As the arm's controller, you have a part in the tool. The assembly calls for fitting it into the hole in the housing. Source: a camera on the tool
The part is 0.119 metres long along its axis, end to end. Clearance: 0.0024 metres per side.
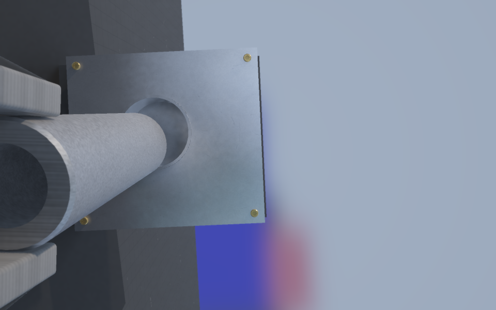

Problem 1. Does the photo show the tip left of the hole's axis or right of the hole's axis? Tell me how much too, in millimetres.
Left, 7 mm
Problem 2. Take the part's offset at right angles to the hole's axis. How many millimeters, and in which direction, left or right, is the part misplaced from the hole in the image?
7 mm, left
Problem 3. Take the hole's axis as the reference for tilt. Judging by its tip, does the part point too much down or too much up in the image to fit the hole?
up
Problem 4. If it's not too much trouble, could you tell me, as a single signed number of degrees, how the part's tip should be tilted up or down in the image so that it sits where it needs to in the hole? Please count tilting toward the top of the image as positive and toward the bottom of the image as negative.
-5°
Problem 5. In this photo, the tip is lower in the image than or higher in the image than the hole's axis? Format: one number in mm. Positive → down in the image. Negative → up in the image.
7
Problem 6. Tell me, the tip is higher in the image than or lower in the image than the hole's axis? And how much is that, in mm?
Lower, 7 mm
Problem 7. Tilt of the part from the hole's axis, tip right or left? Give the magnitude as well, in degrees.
Left, 1°
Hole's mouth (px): [153, 132]
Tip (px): [134, 145]
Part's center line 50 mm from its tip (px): [101, 155]
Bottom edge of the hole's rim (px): [153, 166]
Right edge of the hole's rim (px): [188, 132]
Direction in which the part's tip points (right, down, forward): [-0.01, -0.10, 0.99]
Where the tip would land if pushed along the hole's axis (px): [141, 145]
